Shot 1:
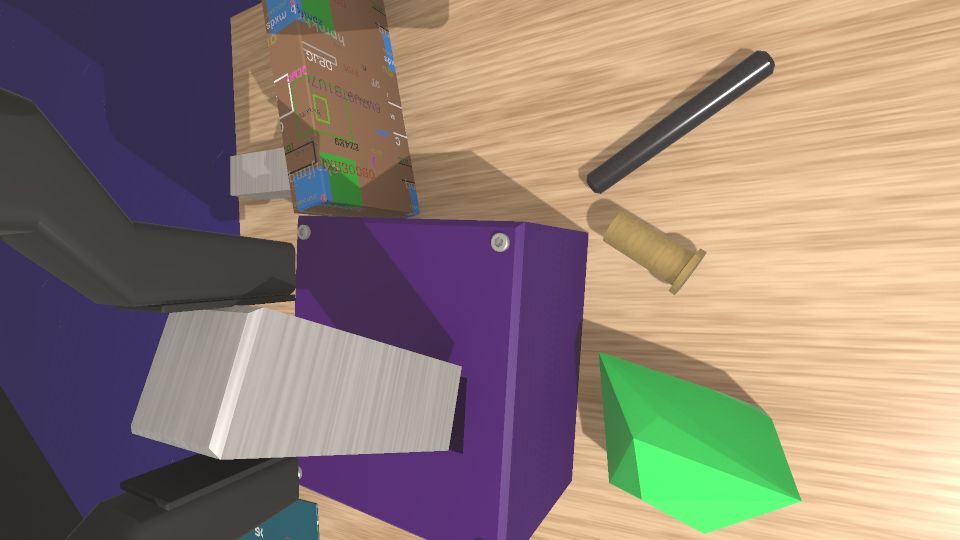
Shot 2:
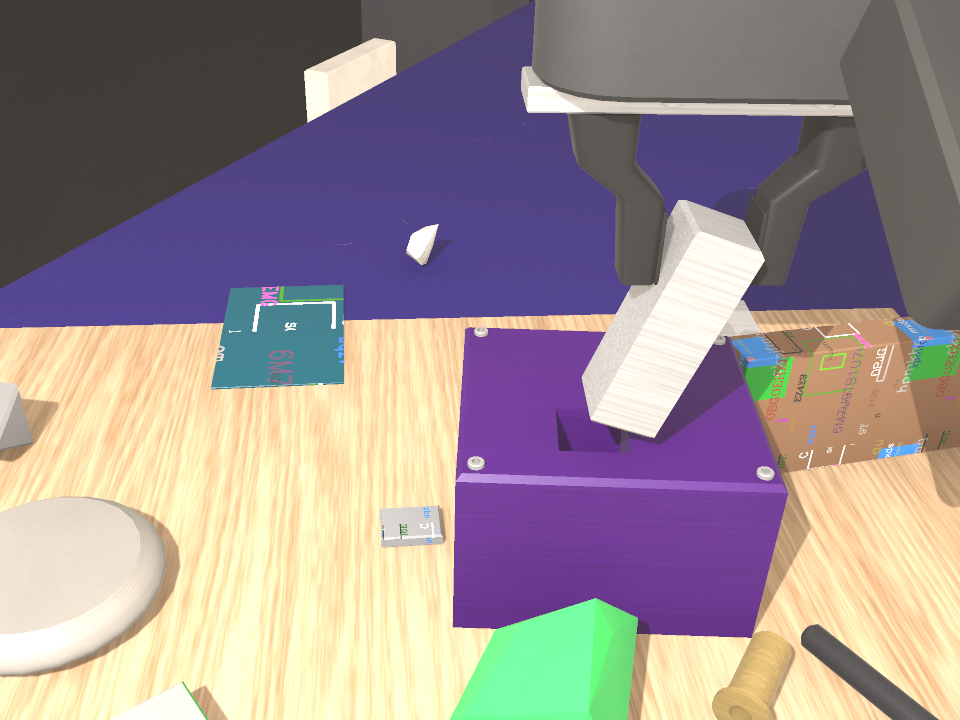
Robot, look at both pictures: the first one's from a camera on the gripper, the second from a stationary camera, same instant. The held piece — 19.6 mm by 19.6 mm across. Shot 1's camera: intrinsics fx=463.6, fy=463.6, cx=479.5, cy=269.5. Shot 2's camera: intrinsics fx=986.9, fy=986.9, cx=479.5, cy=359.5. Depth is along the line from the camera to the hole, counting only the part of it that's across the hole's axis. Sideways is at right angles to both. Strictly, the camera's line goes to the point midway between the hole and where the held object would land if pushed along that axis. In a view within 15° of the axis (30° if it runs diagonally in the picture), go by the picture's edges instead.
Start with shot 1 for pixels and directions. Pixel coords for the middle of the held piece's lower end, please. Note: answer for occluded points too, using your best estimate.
[423, 402]
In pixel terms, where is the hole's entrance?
[432, 407]
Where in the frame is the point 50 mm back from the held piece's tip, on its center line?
[260, 380]
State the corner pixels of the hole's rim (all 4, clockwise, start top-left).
[404, 364], [467, 377], [462, 454], [401, 435]
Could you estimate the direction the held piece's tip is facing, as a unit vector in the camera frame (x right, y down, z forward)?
[0.42, 0.31, 0.85]
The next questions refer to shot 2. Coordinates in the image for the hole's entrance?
[592, 430]
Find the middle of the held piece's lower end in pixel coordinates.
[615, 410]
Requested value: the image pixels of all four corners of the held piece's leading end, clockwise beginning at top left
[584, 383], [637, 399], [647, 437], [591, 421]
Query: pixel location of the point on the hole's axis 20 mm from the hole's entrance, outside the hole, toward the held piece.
[598, 373]
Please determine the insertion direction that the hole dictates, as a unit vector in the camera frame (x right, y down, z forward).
[-0.03, 0.84, 0.54]
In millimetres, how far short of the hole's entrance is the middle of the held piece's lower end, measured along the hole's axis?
10.3 mm
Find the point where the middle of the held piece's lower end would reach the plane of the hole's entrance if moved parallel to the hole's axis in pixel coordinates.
[611, 439]
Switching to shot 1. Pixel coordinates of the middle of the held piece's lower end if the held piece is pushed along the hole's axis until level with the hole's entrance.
[445, 391]
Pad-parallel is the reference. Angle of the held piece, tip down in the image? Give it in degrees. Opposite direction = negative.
20
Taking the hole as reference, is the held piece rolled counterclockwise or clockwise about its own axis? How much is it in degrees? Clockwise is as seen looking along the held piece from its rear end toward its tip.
counterclockwise, 4°
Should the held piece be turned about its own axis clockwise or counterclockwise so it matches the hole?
clockwise
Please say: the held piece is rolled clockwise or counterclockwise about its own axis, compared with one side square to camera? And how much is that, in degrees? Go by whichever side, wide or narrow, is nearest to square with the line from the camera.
clockwise, 1°
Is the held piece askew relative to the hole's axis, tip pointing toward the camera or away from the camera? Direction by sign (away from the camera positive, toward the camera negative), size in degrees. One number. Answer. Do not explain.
12
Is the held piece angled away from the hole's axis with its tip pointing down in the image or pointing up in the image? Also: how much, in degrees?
down, 16°
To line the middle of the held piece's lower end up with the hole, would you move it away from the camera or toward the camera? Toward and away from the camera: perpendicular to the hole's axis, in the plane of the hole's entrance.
away
